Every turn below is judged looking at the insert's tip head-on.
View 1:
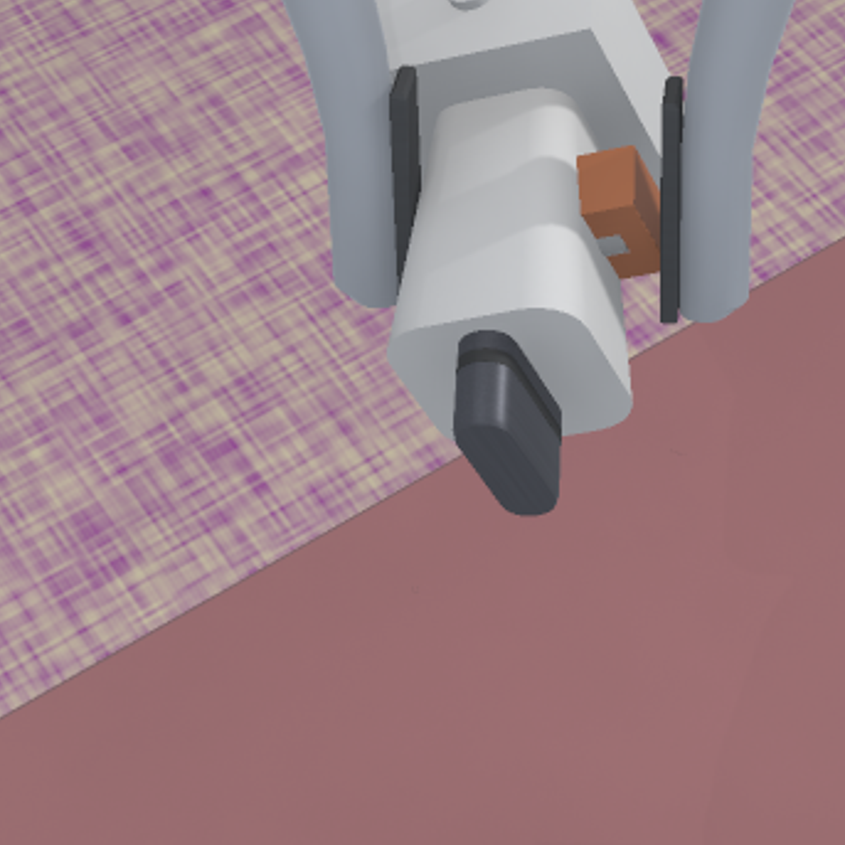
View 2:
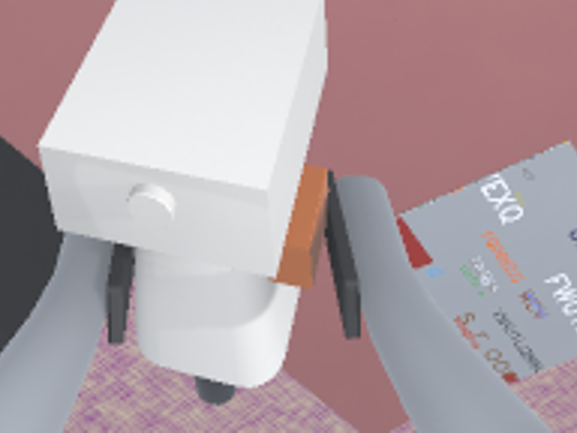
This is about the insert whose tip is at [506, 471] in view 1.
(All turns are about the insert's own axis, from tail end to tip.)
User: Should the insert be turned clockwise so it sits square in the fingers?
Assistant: yes
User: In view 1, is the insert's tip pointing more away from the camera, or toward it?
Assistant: toward
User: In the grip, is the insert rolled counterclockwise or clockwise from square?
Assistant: counterclockwise
